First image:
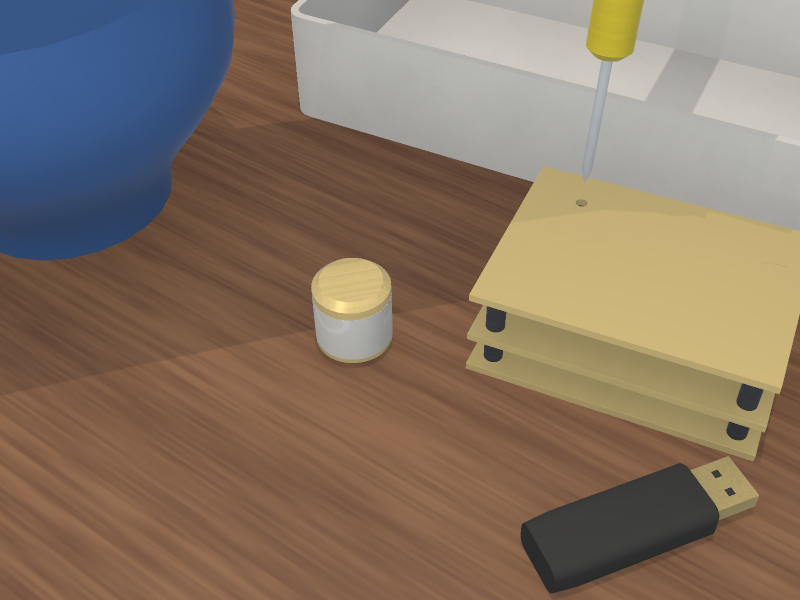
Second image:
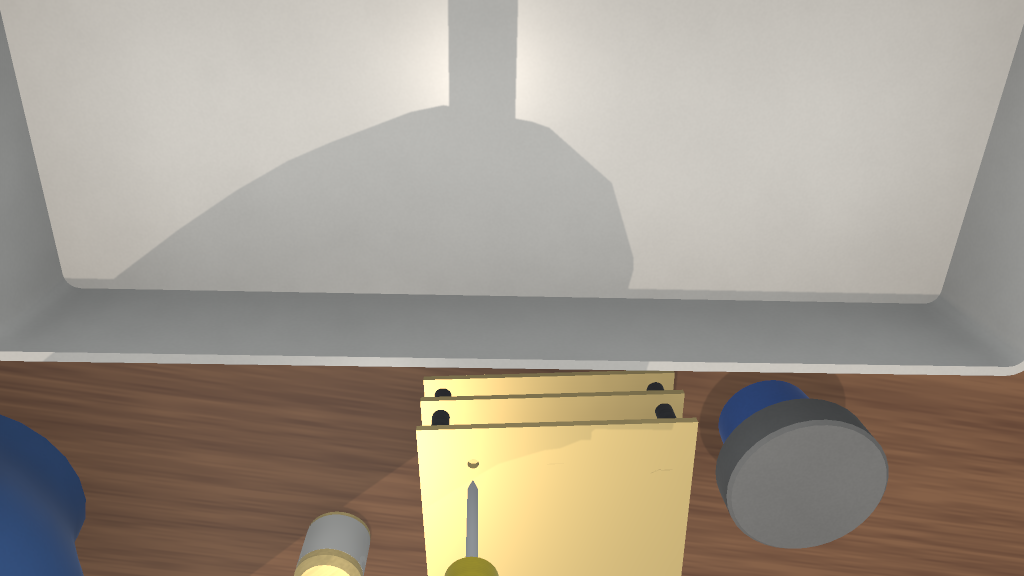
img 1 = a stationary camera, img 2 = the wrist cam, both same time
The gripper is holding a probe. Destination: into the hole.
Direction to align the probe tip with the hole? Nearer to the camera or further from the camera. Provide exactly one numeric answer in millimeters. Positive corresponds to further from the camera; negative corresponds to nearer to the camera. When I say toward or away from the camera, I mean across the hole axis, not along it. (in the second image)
0.0
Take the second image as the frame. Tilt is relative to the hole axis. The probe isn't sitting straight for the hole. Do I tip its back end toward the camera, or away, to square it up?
Away
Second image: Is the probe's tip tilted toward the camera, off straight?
No.
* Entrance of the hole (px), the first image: (581, 202)
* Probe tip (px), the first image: (584, 182)
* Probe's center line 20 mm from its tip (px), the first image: (597, 113)
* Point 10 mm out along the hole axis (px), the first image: (585, 173)
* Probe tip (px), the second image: (472, 481)
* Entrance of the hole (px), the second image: (473, 463)
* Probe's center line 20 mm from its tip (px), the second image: (472, 528)
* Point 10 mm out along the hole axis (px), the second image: (472, 488)
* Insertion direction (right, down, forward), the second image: [-0.02, -0.40, 0.92]
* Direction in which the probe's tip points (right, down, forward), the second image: [-0.03, -0.28, 0.96]
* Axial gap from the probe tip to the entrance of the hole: 7.0 mm
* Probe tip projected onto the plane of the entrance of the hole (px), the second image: (473, 463)
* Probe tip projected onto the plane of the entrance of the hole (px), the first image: (581, 202)
